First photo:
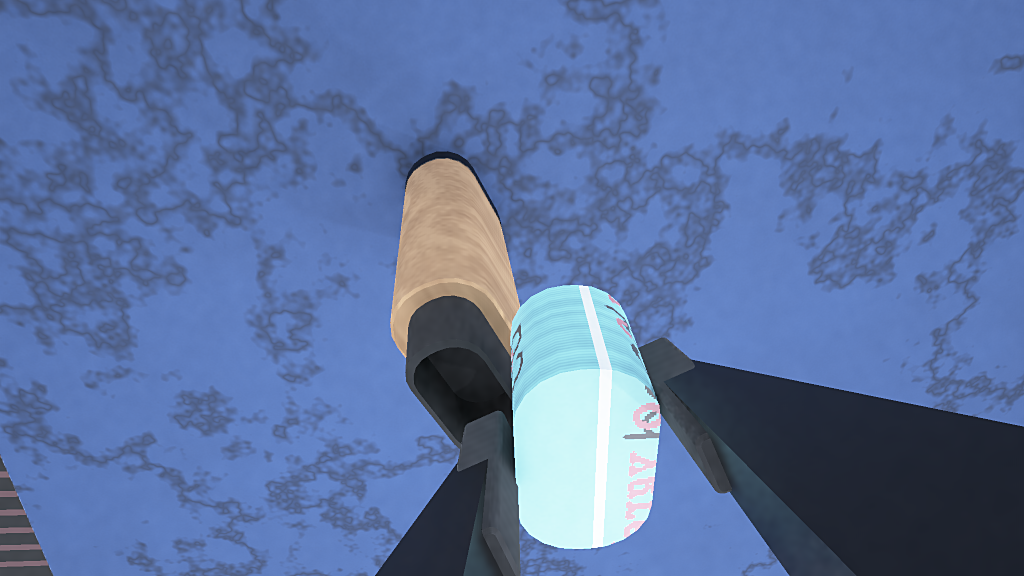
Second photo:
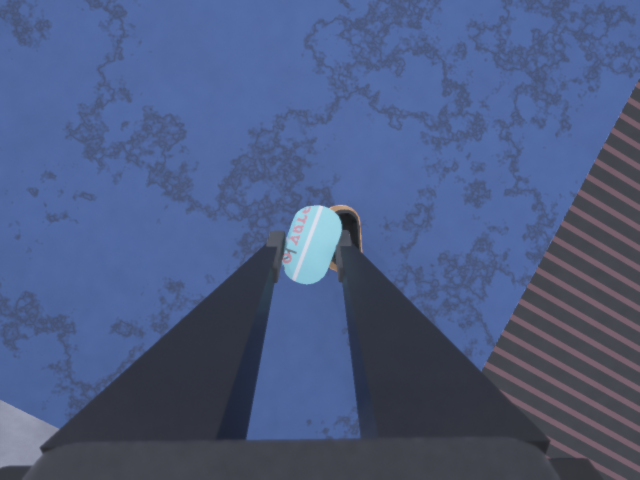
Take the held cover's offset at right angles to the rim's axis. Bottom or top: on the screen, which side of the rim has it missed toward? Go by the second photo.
bottom

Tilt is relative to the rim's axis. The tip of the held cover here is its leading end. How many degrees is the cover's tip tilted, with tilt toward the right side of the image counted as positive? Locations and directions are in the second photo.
-4°

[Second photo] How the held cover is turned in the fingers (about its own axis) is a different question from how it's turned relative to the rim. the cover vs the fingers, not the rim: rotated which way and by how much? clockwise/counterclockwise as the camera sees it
clockwise, 21°

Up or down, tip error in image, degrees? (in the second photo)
Up 4°

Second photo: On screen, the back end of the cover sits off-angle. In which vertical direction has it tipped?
Down

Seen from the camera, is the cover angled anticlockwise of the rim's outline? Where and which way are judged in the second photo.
No

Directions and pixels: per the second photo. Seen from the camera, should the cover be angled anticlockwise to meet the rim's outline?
Yes

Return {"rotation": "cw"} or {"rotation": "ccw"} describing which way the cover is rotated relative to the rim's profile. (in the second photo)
{"rotation": "cw"}

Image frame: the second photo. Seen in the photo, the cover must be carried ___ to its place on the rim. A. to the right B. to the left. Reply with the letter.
A

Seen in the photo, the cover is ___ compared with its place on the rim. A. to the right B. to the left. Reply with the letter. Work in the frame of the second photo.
B
